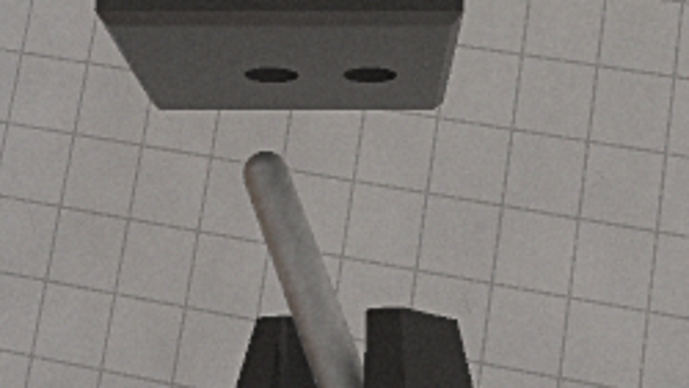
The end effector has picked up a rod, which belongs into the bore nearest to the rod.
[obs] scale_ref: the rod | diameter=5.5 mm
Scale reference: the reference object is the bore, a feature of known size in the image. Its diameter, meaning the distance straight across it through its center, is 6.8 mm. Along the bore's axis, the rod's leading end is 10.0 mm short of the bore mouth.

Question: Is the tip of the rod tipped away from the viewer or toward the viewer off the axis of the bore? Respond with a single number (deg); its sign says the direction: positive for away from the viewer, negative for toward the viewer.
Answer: +12
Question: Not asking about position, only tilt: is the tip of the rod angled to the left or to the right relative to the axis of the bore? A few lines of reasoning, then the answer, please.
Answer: Tip at [258, 154]
20 mm back along its center line: [315, 310]
If it were straight, that would be at [251, 329]
The difference has a component of 62.7 px to the right
At about 8.87 px/mm, that's 62.7 / 8.87 = 7.1 mm
Its rear end leans asin(7.1 / 20) = 21° that way, so its tip points to the left
Final answer: Left
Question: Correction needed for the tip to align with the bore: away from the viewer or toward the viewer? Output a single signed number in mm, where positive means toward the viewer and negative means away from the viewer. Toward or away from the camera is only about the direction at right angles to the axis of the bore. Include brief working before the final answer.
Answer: Tip at [258, 154], bore at [271, 75]
Gap along the axis ≈ 10.0 mm
Pushed straight in, it lands at [261, 74]
Its miss has a component of 0.9 px toward the viewer
Scale that way ≈ 2.27 px/mm
Offset = 0.9 / 2.27 = 0.4 mm
Final answer: -0.4
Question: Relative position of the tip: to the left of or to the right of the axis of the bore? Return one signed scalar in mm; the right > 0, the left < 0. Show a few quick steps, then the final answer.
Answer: Tip at [258, 154], bore at [271, 75]
Gap along the axis ≈ 10.0 mm
Pushed straight in, it lands at [261, 74]
Its miss has a component of 10.1 px to the left
Scale that way ≈ 8.06 px/mm
Offset = 10.1 / 8.06 = 1.3 mm
Final answer: -1.3
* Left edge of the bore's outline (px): [244, 74]
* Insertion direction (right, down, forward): [0.00, -0.91, 0.41]
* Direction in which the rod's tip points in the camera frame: [-0.37, -0.77, 0.53]
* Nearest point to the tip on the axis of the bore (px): [268, 155]
